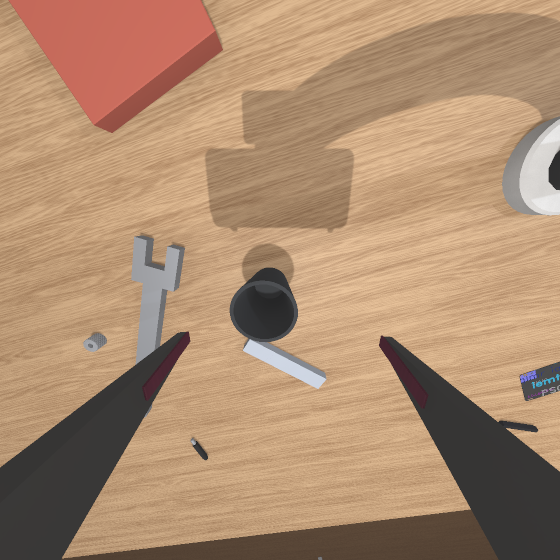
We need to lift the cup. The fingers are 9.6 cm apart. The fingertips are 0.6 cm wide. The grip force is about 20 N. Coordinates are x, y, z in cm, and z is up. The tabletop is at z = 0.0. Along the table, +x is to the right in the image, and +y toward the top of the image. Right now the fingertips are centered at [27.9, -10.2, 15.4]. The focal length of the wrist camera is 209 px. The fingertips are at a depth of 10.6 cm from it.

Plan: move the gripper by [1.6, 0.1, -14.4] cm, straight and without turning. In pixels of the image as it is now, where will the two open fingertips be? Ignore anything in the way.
[257, 264] and [340, 265]

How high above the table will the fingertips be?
1.0 cm

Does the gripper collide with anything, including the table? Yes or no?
Yes
